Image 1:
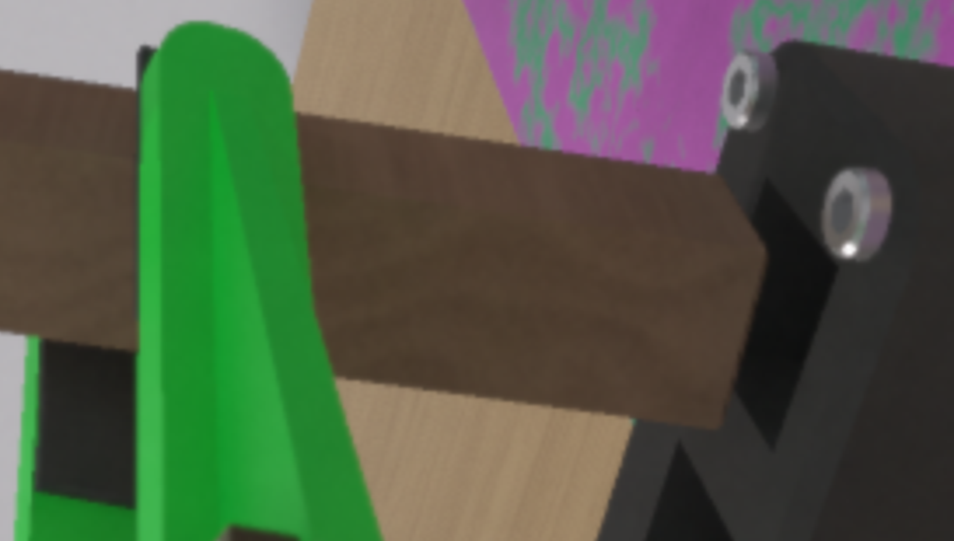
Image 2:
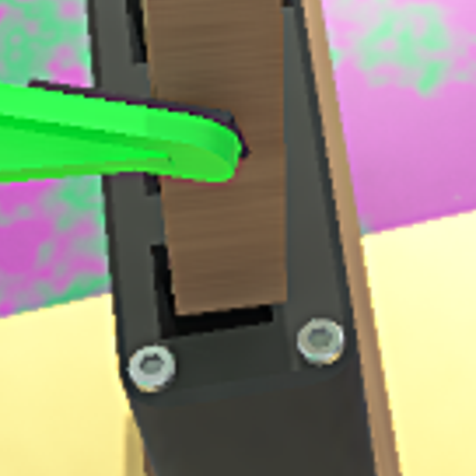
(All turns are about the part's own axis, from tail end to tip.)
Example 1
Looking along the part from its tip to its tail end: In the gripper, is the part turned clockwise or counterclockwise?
clockwise
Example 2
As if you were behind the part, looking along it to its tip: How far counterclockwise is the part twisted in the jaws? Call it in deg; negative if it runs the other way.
24
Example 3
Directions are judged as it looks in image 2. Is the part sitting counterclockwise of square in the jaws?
yes
